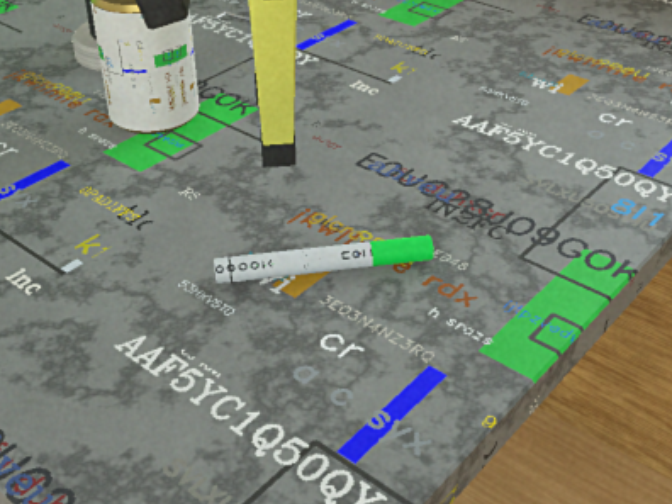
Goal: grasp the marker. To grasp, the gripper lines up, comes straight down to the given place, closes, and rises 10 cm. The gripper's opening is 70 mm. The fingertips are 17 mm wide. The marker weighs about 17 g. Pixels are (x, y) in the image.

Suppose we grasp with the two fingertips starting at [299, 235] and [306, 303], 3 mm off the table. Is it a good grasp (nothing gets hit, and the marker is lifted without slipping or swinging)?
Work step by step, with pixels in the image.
Way in: clear.
The fingers overlap it by 13 mm from their tips.
Width at the pads: 16 mm
Once gripped, the pads press on it head-on.
Weight: about 17 g
Center of mass: [324, 259], 15 mm horizontally from the middle of where it's gripped
The pads can hold that.
Answer: Yes
